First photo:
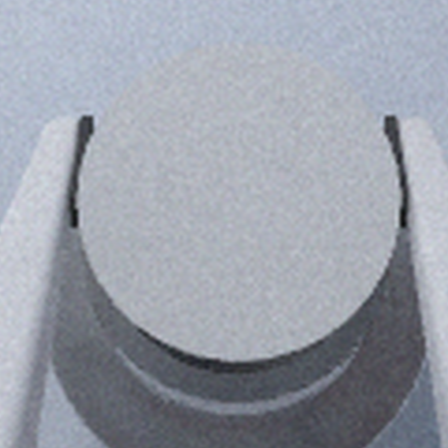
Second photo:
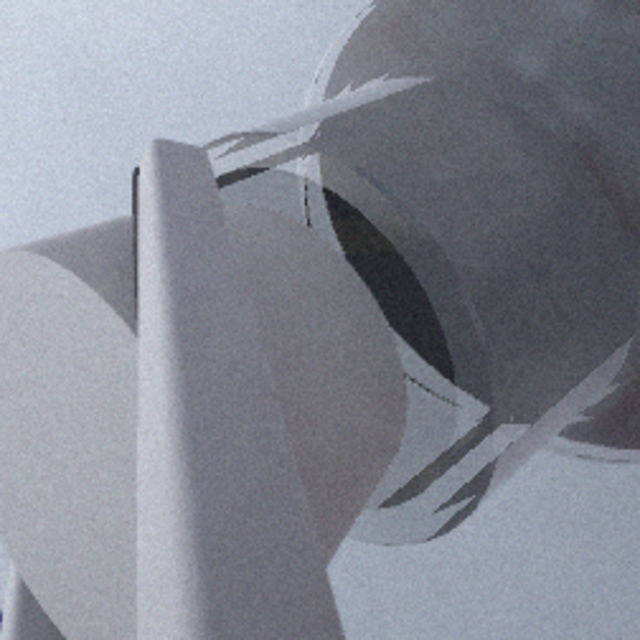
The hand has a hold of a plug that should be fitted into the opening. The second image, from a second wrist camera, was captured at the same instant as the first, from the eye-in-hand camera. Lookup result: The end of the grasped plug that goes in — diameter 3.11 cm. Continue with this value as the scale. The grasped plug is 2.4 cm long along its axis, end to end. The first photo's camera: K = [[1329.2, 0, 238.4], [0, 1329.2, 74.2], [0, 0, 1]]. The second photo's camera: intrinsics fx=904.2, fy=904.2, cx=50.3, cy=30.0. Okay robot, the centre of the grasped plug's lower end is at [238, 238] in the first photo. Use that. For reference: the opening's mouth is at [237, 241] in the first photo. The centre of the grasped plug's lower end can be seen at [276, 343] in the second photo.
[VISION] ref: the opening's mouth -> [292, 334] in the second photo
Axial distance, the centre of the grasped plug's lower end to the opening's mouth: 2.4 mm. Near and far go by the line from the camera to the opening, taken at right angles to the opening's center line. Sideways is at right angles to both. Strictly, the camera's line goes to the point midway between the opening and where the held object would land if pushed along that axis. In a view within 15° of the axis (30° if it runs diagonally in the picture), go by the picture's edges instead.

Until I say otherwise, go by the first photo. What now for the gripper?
It's lined up and straight, so push it straight in.
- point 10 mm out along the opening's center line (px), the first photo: [237, 225]
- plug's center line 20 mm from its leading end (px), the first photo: [238, 204]
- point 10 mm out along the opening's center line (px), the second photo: [218, 377]
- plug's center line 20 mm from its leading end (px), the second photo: [111, 440]
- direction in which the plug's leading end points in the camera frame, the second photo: [0.79, -0.17, 0.59]
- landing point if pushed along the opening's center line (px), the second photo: [293, 334]
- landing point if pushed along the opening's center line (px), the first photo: [238, 241]
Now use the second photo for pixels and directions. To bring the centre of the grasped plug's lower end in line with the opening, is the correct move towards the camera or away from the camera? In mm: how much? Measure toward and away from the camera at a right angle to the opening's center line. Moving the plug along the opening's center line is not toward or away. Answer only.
away, 0.1 mm
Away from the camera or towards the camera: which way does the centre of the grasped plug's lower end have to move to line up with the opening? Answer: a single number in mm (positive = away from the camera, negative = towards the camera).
0.1
